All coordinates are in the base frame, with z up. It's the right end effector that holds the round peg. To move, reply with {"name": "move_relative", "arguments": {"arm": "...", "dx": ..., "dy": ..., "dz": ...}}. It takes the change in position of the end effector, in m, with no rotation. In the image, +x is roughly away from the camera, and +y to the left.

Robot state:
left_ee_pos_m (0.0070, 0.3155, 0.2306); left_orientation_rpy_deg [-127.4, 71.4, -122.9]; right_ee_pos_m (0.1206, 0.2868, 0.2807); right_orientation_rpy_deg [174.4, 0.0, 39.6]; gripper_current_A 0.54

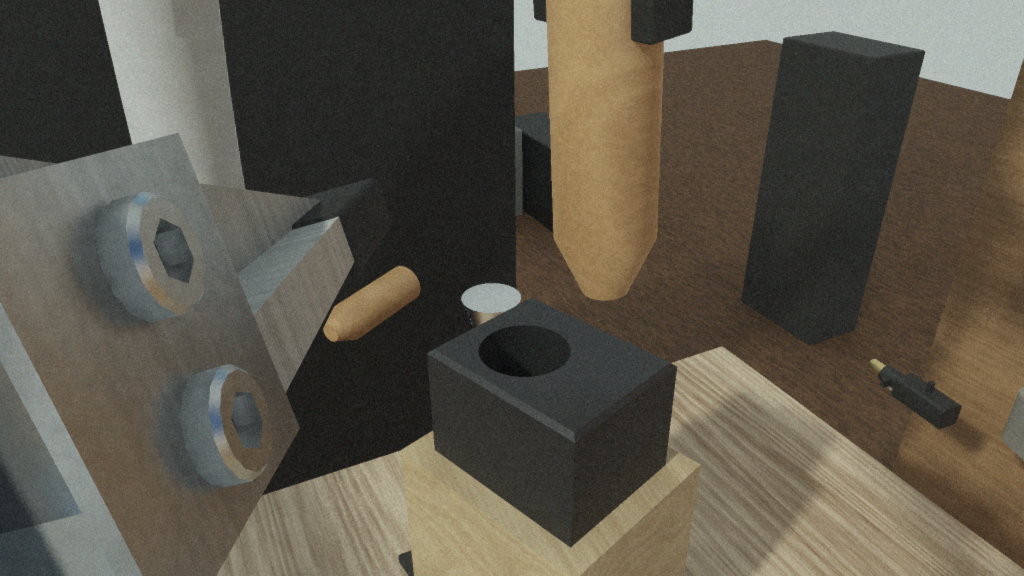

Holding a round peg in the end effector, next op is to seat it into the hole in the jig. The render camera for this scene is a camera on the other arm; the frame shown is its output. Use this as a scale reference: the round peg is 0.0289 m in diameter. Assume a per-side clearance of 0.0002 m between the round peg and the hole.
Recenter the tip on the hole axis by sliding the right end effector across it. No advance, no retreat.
{"name": "move_relative", "arguments": {"arm": "right", "dx": 0.0057, "dy": 0.0237, "dz": 0.0000}}
